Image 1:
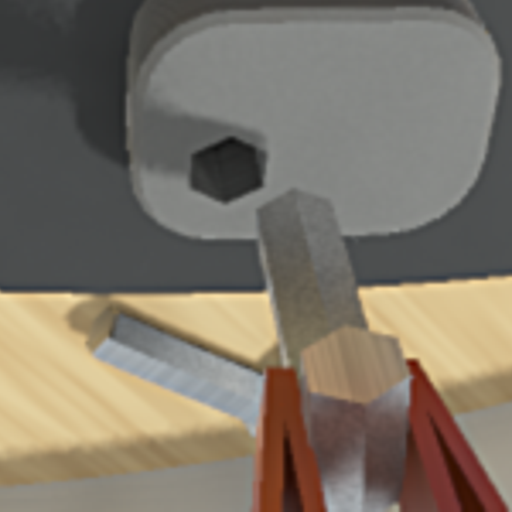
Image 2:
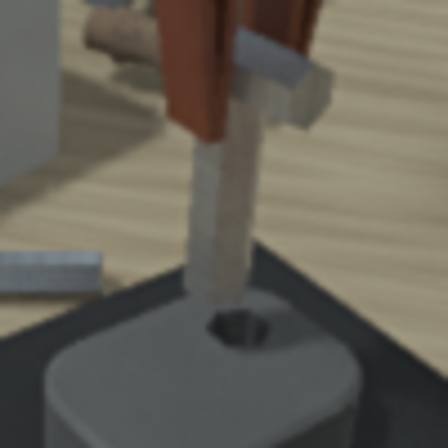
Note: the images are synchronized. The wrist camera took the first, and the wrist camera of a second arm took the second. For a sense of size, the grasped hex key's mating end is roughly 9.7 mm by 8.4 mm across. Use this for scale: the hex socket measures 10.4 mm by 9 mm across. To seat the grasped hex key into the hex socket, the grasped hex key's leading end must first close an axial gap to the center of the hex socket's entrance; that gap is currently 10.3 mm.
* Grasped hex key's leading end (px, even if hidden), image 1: [293, 217]
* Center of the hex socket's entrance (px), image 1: [228, 170]
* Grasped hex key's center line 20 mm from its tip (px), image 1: [323, 339]
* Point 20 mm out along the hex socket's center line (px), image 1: [249, 280]
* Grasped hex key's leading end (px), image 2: [215, 288]
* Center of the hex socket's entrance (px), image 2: [238, 328]
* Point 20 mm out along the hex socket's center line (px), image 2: [250, 216]
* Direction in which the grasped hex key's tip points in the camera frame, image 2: [-0.08, 0.83, 0.55]
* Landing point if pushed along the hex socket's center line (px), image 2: [210, 345]
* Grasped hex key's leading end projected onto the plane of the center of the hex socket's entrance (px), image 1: [279, 164]
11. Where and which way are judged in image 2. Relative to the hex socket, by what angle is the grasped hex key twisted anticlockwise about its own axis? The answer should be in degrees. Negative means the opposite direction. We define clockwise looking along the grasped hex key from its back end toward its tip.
7
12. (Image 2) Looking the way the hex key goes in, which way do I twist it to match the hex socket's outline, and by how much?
Clockwise, 7°
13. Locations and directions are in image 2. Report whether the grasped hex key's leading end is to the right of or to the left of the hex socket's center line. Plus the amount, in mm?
3.9 mm left
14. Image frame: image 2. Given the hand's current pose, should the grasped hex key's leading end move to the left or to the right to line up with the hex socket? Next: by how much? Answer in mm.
3.9 mm right
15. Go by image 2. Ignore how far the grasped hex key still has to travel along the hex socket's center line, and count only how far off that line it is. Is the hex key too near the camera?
Yes
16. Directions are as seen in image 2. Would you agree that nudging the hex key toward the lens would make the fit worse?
Yes
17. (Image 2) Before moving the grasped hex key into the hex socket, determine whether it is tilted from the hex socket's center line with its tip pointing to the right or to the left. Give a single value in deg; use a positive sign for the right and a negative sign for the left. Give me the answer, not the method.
0
